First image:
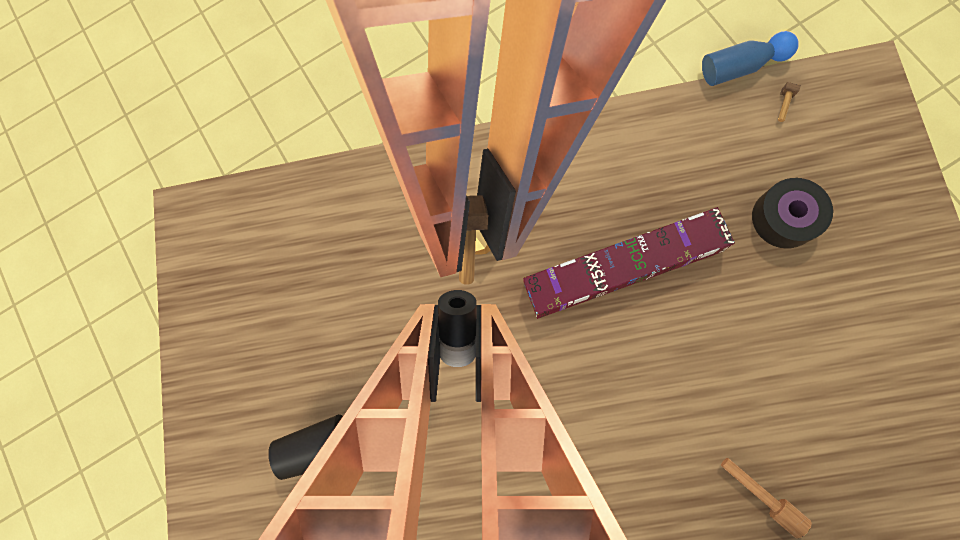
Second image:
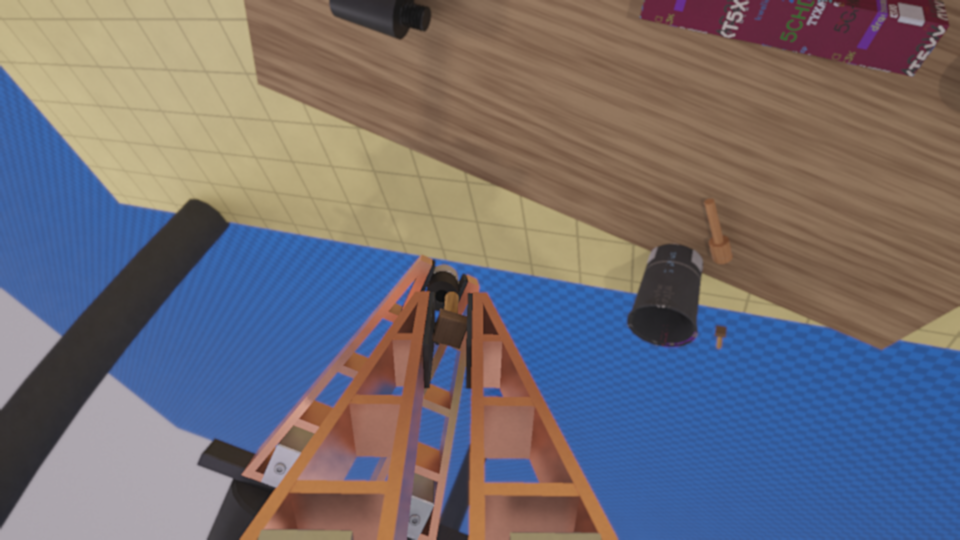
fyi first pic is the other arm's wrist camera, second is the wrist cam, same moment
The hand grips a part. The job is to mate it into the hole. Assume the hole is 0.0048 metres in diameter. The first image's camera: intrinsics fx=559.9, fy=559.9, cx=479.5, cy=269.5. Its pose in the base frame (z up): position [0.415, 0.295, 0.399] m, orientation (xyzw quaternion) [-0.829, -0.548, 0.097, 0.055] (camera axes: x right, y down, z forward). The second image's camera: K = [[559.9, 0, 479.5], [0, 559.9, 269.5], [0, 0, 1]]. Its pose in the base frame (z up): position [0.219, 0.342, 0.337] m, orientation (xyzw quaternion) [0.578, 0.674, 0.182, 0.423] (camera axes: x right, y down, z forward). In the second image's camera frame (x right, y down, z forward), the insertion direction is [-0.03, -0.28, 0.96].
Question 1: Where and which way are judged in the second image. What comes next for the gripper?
Swing the part's tail end 4.1 degrees toward the viewer, pivoting on its tip. Shift the part 3.7 mm to the left and 2.1 mm away from the viewer. Then guide it straight in.
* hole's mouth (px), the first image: (457, 302)
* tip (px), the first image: (466, 280)
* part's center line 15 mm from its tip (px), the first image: (467, 241)
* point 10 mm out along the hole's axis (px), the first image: (456, 276)
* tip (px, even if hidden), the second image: (452, 297)
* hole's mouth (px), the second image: (441, 296)
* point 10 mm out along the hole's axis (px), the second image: (440, 306)
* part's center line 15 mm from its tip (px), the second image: (450, 315)
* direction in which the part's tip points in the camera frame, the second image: [-0.02, -0.35, 0.94]
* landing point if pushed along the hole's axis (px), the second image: (452, 292)
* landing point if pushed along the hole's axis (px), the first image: (466, 295)
